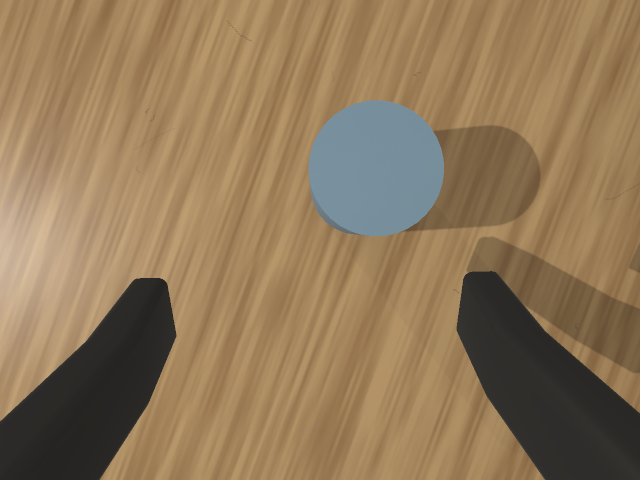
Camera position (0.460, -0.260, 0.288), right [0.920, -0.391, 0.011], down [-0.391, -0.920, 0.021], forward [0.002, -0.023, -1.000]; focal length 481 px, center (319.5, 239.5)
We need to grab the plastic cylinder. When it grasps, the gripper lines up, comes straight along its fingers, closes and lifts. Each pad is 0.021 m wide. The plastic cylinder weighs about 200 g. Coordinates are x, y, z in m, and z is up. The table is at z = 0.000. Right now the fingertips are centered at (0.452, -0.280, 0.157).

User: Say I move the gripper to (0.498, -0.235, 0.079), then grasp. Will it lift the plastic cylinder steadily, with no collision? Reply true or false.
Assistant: true

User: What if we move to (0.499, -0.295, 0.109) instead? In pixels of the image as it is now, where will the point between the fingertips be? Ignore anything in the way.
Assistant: (446, 277)

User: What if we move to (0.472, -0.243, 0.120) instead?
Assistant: (327, 172)

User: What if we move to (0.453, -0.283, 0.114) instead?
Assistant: (321, 297)
